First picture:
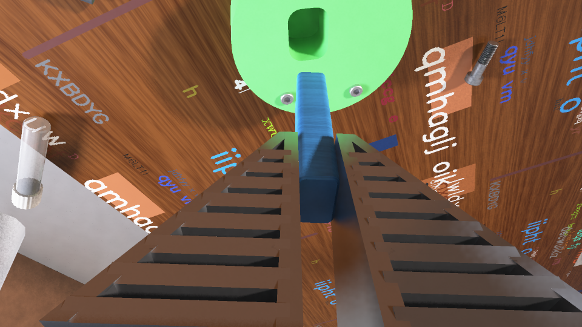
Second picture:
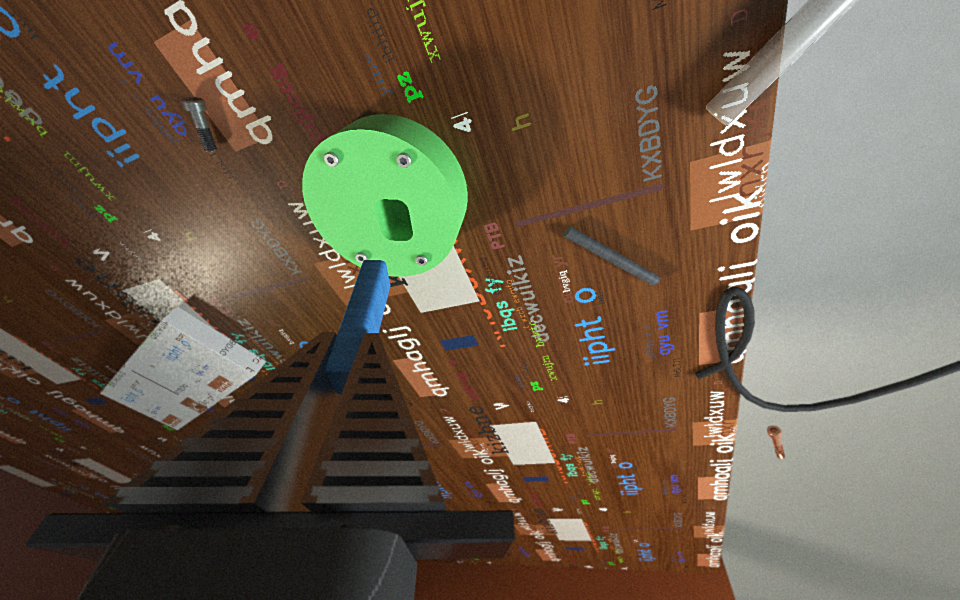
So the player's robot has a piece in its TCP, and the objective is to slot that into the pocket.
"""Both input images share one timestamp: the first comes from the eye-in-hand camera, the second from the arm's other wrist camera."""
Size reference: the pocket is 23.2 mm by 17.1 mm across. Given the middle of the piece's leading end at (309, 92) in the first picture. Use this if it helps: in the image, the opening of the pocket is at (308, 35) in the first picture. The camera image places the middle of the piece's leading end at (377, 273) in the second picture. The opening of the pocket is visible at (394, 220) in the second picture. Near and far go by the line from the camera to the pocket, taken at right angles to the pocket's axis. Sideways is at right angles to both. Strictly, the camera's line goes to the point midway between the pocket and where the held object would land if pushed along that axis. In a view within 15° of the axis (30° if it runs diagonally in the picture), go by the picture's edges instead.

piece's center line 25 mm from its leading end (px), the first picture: (312, 135)
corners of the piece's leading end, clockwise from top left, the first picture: (298, 72), (323, 73), (319, 111), (296, 110)
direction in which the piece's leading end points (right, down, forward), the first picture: [0.02, -0.65, 0.76]
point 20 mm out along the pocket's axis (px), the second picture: (380, 241)
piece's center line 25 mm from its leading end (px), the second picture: (363, 319)
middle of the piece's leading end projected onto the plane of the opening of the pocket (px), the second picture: (407, 224)
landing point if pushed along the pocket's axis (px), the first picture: (293, 33)

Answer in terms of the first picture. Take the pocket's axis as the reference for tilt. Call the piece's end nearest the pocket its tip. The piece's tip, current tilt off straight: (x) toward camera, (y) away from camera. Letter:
y

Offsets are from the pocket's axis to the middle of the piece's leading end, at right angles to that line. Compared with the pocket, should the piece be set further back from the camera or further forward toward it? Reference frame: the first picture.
Further back

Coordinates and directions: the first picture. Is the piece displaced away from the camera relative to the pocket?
No

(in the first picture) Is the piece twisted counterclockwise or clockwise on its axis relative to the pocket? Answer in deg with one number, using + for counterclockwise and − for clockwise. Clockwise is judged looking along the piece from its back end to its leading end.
-5

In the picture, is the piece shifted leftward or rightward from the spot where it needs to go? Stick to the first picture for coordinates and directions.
It's shifted leftward.

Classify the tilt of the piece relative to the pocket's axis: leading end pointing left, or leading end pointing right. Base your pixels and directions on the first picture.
right
